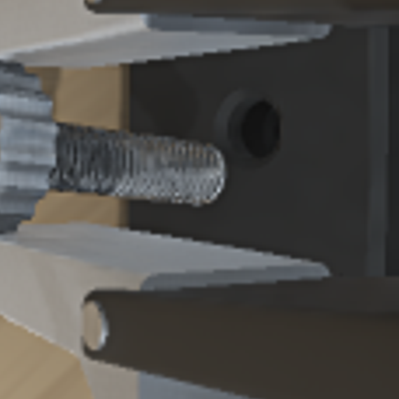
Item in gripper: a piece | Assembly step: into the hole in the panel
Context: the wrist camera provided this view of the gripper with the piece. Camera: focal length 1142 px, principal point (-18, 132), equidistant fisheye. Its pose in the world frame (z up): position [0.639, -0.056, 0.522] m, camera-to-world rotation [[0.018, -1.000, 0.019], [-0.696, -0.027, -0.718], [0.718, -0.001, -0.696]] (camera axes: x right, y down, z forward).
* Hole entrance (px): (248, 128)
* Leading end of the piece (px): (203, 174)
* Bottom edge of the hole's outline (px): (247, 160)
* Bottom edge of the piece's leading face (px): (200, 204)
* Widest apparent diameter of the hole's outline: 63 px
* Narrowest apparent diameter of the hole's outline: 53 px
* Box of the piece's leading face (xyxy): [181, 144, 226, 203]
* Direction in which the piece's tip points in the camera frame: [0.78, 0.10, 0.61]
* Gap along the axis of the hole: 0.0063 m
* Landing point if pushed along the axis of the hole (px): (224, 174)
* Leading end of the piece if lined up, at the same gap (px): (228, 127)
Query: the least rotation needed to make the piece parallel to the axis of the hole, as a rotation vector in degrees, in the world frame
[8, 0, 4]
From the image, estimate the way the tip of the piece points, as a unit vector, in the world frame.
[-0.08, -0.99, 0.13]
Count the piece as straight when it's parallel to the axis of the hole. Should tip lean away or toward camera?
away
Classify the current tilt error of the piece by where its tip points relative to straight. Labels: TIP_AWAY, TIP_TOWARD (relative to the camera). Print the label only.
TIP_TOWARD
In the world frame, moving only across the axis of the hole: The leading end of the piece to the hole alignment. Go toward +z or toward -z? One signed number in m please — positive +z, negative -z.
+0.0046
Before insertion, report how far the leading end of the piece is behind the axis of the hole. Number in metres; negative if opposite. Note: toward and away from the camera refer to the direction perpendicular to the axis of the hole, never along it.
+0.0045
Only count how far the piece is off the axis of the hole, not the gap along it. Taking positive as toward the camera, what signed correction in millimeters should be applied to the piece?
+4.5 mm
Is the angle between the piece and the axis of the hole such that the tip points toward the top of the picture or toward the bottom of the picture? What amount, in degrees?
4 degrees down
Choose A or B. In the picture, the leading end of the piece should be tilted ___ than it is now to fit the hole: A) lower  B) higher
B
